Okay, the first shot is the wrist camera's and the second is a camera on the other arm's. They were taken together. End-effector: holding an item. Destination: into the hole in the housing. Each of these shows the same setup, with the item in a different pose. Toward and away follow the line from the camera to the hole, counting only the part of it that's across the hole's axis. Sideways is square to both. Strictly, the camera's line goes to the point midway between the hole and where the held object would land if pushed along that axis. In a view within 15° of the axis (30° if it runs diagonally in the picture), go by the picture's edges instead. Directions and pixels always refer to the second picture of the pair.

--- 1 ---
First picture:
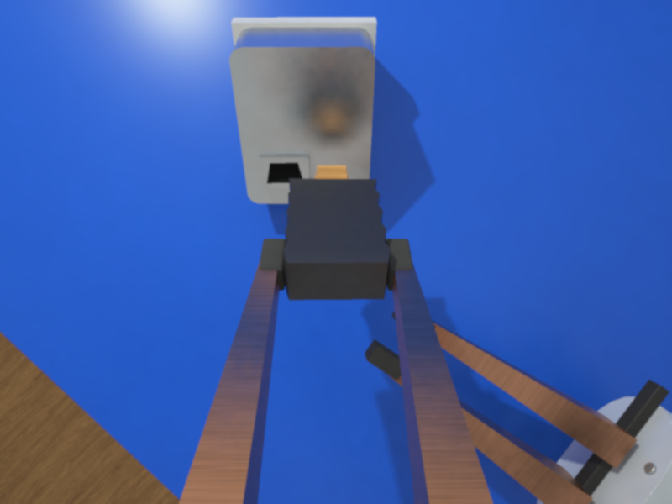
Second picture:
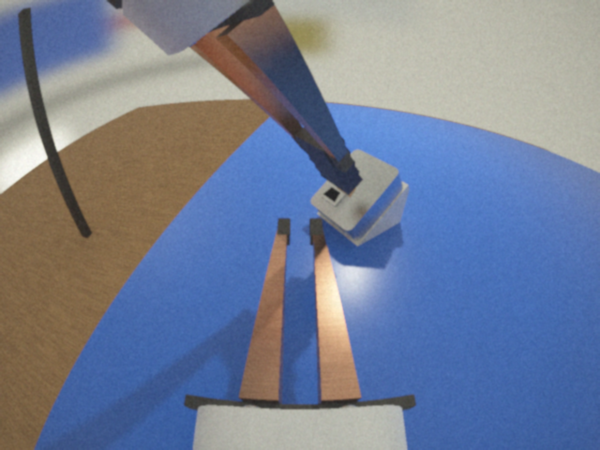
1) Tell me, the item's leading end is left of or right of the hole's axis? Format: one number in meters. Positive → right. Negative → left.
0.0142
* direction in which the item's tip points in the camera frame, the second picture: [0.44, 0.43, 0.79]

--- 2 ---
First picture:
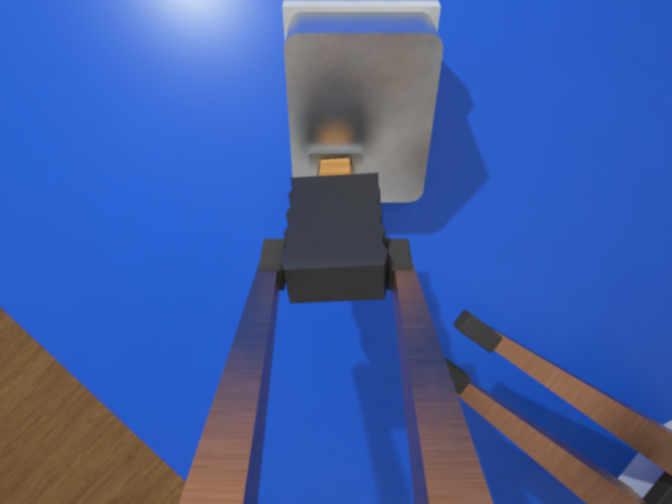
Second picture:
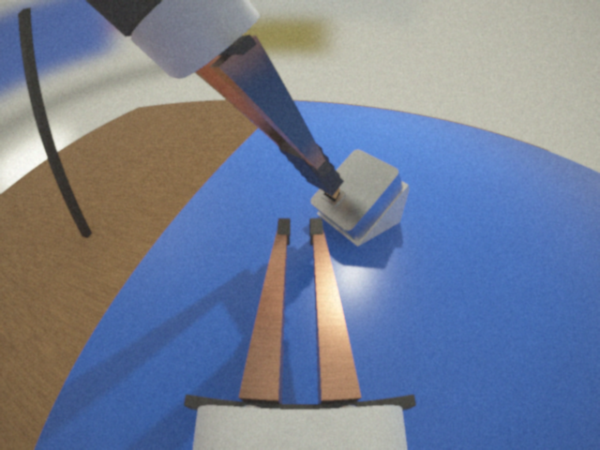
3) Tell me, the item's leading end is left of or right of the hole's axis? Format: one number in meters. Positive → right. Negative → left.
0.0018
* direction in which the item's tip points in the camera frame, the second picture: [0.48, 0.41, 0.77]

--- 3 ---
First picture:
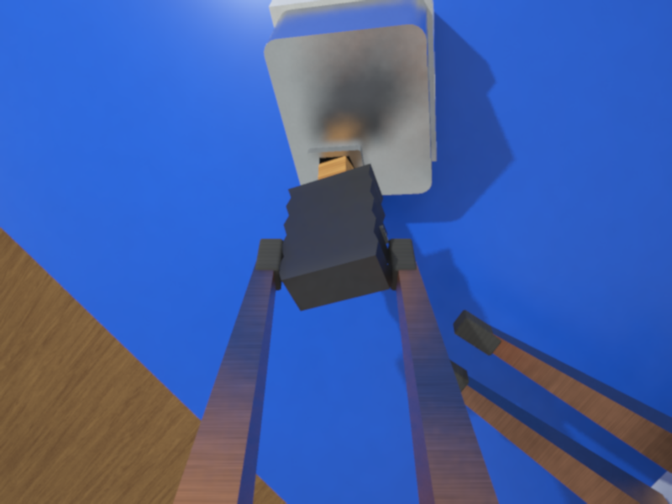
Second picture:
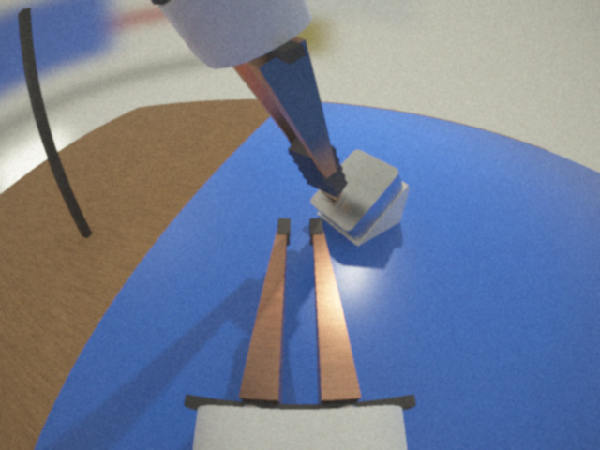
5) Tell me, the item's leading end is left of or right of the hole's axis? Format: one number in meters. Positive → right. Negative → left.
-0.0001
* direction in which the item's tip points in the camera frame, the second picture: [0.33, 0.40, 0.86]

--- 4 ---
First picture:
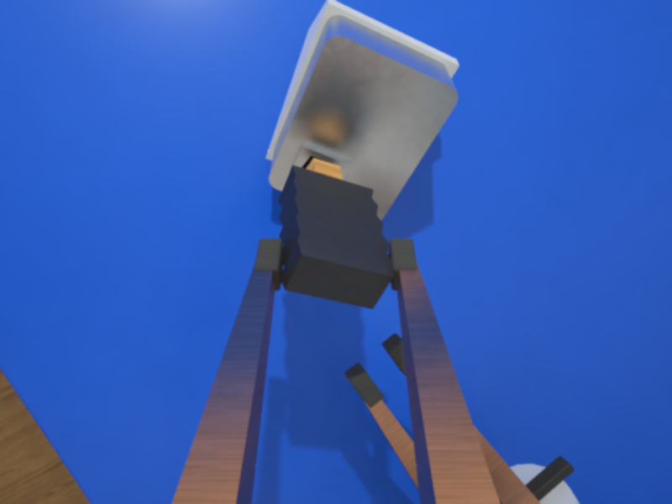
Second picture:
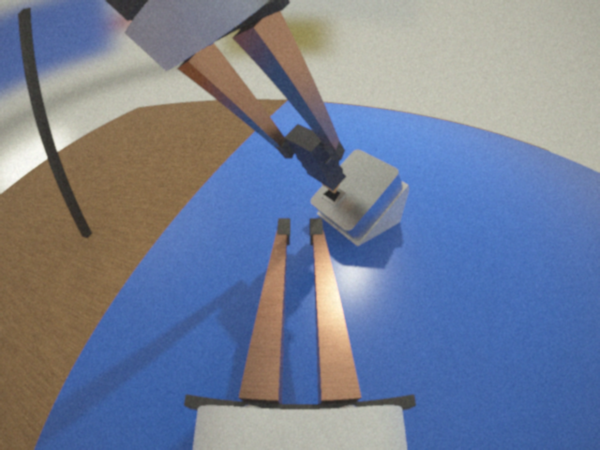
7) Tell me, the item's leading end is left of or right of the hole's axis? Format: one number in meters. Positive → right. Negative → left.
0.0046
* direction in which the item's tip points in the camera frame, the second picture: [0.39, 0.41, 0.82]

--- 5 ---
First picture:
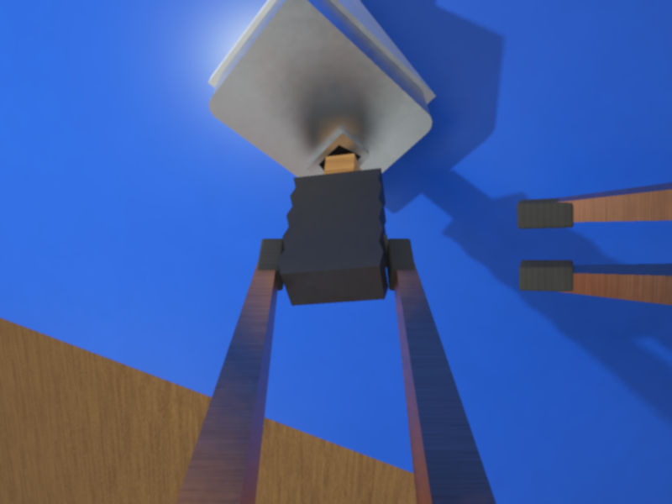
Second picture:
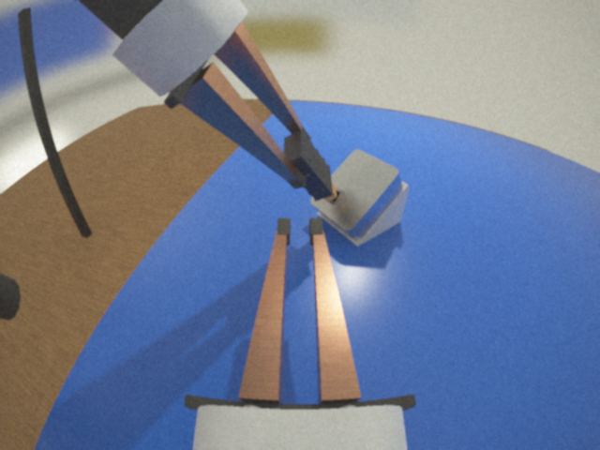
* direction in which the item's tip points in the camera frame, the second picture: [0.52, 0.45, 0.73]

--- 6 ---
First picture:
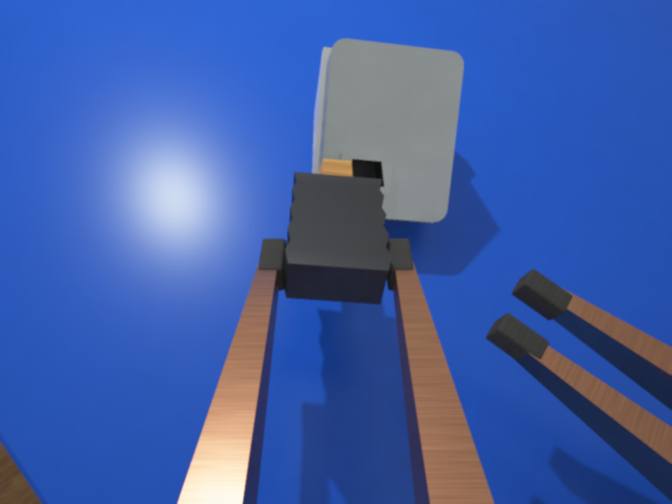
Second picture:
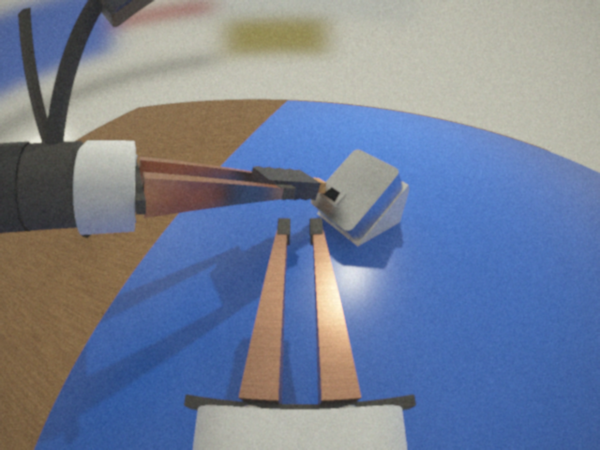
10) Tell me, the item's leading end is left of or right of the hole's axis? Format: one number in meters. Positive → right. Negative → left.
-0.0031
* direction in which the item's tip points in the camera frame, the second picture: [0.79, -0.05, 0.61]
